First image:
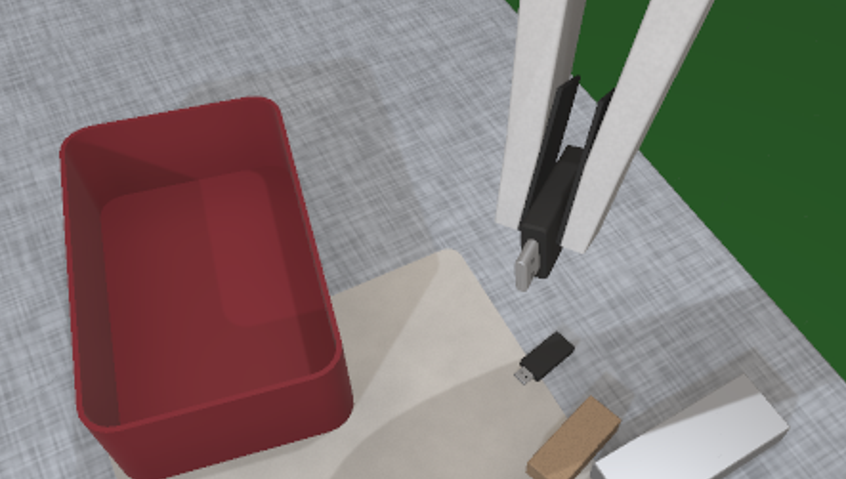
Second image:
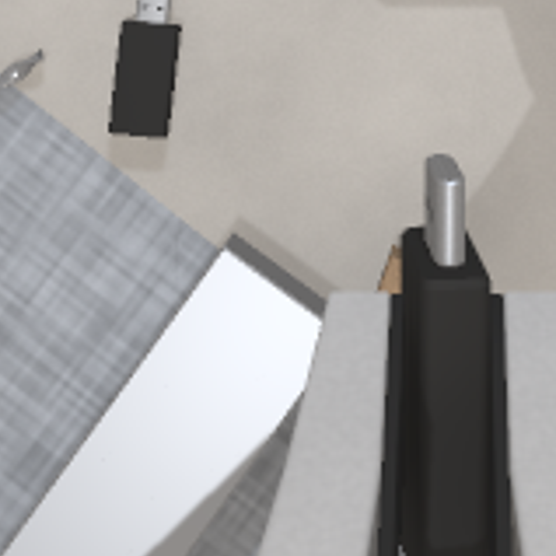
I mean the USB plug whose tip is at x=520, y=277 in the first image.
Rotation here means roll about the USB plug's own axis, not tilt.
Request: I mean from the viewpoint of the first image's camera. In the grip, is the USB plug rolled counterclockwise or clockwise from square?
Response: Counterclockwise
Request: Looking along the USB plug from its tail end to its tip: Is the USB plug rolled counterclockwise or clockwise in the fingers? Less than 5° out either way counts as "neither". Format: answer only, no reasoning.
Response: Clockwise
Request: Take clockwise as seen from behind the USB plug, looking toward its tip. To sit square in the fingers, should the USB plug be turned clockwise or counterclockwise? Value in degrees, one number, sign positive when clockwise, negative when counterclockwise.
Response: -9
